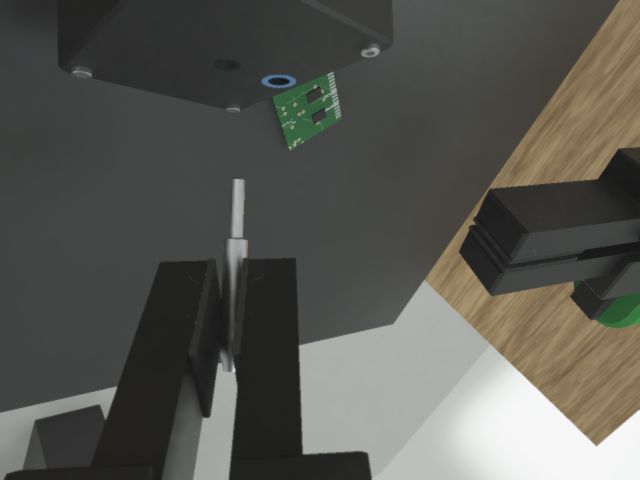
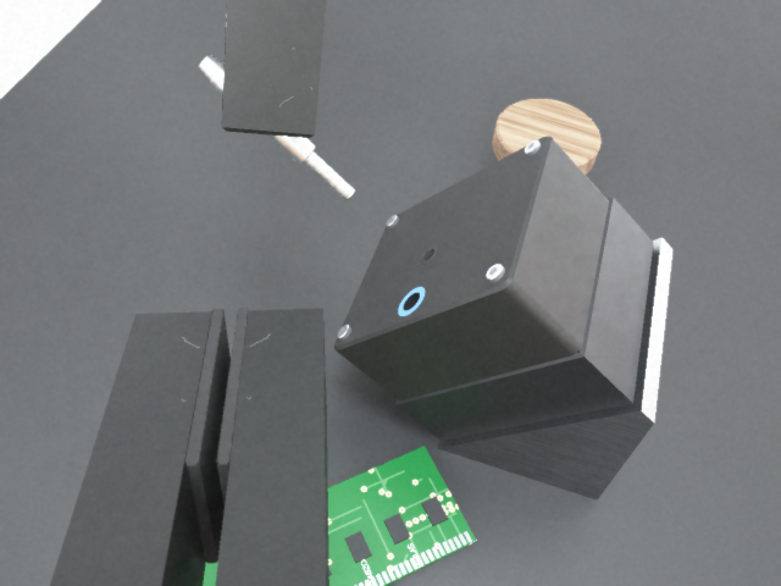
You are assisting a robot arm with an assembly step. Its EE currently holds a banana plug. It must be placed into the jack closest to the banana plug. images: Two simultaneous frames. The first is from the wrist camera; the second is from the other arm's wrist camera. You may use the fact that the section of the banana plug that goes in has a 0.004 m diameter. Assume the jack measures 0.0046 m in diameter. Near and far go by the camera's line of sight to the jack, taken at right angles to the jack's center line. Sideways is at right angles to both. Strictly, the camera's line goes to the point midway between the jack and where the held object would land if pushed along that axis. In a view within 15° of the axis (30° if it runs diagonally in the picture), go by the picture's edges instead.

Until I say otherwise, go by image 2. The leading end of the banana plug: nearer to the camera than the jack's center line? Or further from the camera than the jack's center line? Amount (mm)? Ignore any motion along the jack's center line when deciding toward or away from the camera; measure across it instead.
Nearer, 1.8 mm

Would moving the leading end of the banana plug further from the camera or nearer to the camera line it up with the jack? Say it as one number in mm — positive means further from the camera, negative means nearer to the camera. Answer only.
+1.8

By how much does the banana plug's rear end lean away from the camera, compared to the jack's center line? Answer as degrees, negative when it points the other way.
+3

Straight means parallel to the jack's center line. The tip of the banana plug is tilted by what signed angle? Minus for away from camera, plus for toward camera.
+3°
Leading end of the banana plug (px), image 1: [238, 178]
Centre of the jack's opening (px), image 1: [227, 65]
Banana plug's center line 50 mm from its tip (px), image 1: [231, 350]
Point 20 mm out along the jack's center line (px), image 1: [228, 133]
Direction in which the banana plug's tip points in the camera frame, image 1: [0.03, -1.00, 0.04]
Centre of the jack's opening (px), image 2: [429, 255]
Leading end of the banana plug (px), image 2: [351, 196]
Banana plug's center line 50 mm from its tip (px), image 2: [220, 74]
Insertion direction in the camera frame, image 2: [0.70, 0.61, 0.39]
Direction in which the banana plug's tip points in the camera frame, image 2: [0.71, 0.63, 0.33]
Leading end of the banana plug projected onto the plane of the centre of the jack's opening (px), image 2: [424, 263]
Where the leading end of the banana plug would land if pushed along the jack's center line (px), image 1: [235, 68]
